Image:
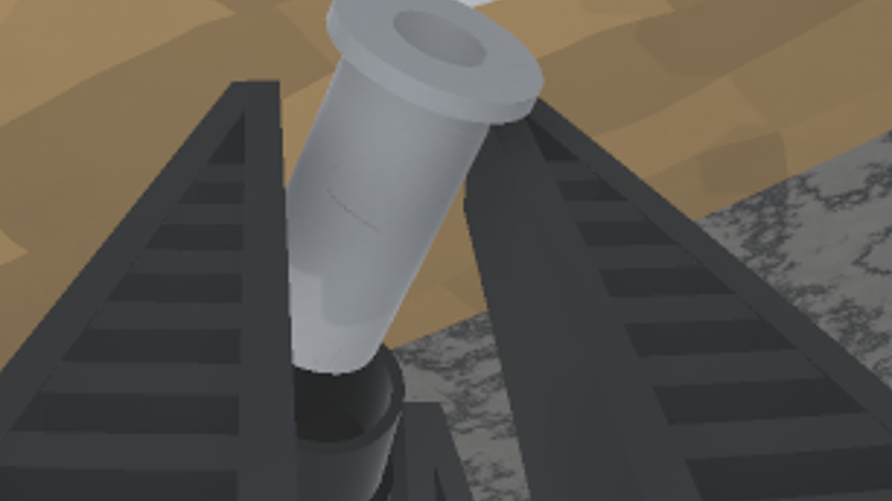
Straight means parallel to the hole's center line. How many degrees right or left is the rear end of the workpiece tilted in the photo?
13° right.
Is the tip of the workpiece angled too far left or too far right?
Too far left
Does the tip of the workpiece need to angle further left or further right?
Further right
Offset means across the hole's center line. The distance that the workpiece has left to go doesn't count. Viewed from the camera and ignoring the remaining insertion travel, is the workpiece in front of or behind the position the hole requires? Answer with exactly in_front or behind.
in_front
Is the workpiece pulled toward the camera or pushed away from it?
pulled
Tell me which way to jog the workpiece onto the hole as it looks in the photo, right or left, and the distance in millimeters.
Right, 2.5 millimeters
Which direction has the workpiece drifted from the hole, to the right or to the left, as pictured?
It has drifted to the left.
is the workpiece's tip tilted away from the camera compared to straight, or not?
no
